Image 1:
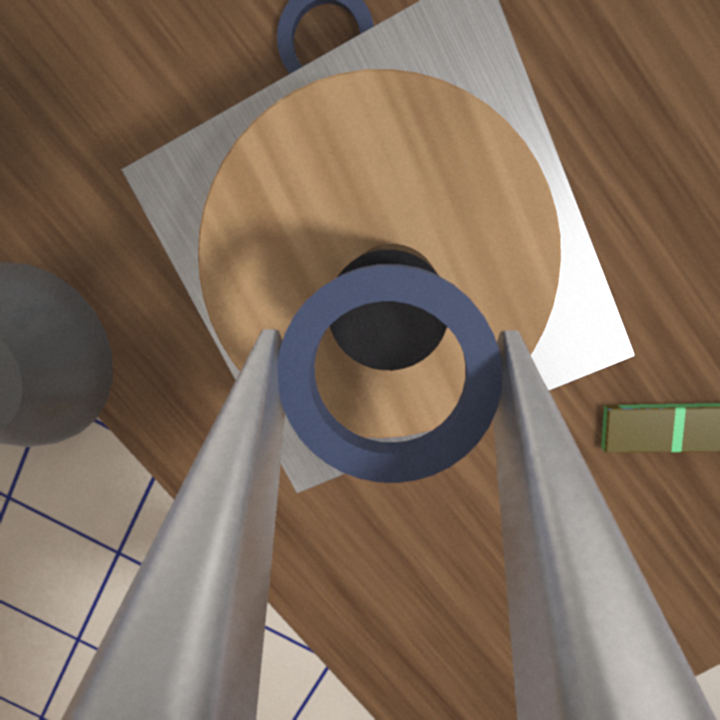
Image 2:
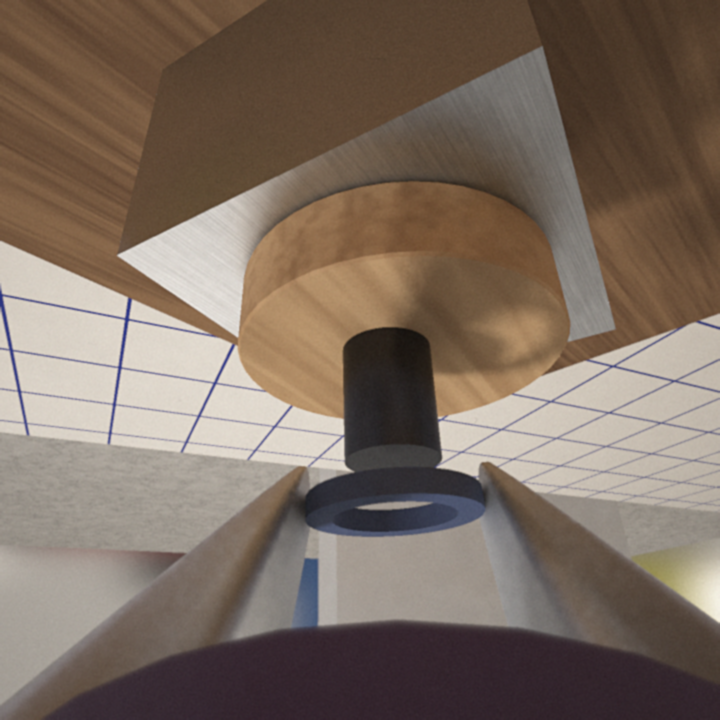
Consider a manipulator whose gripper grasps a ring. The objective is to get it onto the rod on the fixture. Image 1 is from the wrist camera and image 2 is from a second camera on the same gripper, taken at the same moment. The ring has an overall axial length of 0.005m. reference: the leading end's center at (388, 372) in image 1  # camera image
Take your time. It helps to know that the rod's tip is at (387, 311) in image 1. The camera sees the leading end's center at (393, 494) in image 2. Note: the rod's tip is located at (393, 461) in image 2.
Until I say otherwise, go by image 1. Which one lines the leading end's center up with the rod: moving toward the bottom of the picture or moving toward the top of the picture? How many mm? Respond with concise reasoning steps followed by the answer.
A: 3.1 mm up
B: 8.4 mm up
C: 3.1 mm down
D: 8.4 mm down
Leading end at (388, 372), rod at (387, 311)
Gap along the axis ≈ 9.5 mm
Pushed straight on, it lands at (390, 358)
Its miss has a component of 46.4 px toward the bottom of the picture
Scale that way ≈ 5.5 px/mm
Offset = 46.4 / 5.5 = 8.4 mm
Answer: B

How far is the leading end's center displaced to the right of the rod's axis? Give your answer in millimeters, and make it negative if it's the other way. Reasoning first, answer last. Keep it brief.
Leading end at (388, 372), rod at (387, 311)
Gap along the axis ≈ 9.5 mm
Pushed straight on, it lands at (390, 358)
Its miss has a component of 3.1 px to the right
Scale that way ≈ 5.61 px/mm
Offset = 3.1 / 5.61 = 0.6 mm
Answer: 0.6

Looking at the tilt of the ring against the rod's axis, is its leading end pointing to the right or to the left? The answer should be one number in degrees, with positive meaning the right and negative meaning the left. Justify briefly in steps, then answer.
Leading end at (388, 372)
10 mm back along its center line: (385, 390)
If it were straight, that would be at (387, 390)
The difference has a component of 1.1 px to the left
At about 6.88 px/mm, that's 1.1 / 6.88 = 0.2 mm
Its rear end leans asin(0.2 / 10) = 1° that way, so its leading end points to the right
Answer: 1
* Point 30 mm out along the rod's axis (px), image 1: (380, 349)
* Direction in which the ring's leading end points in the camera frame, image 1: [0.10, -0.24, 0.97]
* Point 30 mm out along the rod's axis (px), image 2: (402, 610)
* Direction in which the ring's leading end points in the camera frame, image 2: [-0.05, -0.87, 0.49]
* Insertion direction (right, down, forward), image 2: [-0.03, -0.87, 0.49]
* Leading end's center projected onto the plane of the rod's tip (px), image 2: (390, 448)
